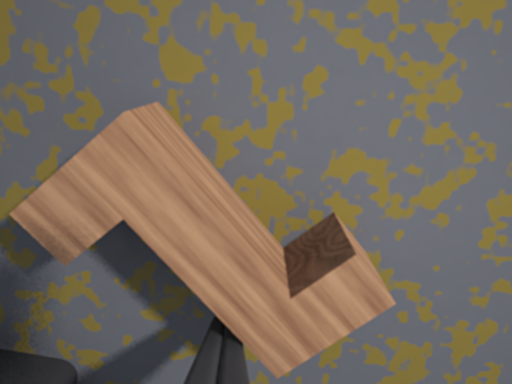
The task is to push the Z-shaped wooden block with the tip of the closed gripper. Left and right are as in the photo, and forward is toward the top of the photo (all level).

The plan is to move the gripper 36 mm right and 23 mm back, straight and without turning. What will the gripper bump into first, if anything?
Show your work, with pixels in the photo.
Path of the gripper's tip: (226, 319) to (344, 382)
Height above the table: 12 mm to 12 mm
After 4 mm, a finger hits the Z-shaped wooden block at (258, 358).
Answer: The Z-shaped wooden block

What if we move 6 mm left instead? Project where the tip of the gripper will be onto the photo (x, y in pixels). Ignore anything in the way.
(204, 320)

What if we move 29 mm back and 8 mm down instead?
(230, 379)
